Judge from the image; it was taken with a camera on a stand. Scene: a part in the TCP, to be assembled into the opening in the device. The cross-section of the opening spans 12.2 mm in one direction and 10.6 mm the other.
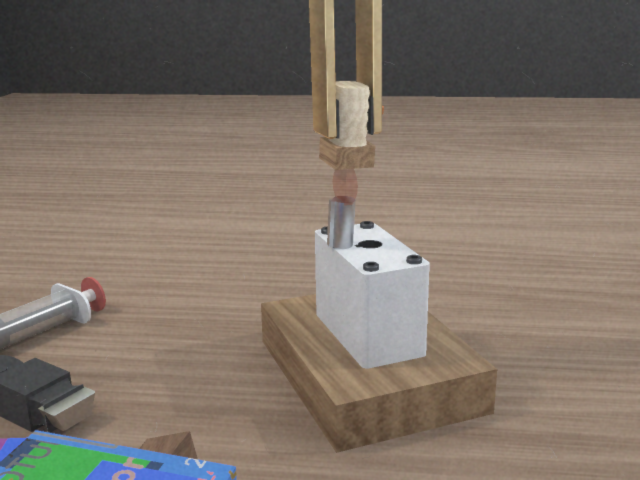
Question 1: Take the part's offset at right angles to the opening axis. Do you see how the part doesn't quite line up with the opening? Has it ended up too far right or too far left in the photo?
It's ended up too far left.
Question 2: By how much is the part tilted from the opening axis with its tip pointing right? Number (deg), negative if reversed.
-3
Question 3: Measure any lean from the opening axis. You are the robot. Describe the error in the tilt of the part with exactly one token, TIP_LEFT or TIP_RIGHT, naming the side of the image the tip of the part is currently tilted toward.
TIP_LEFT
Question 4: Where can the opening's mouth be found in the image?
[370, 244]
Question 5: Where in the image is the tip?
[341, 244]
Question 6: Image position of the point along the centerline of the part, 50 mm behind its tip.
[347, 135]
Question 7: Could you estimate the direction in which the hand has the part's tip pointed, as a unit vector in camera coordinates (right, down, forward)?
[-0.04, 0.93, 0.38]
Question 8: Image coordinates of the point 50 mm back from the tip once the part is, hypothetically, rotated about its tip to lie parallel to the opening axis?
[341, 134]
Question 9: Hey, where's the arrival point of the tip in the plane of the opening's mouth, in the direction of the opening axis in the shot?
[341, 245]
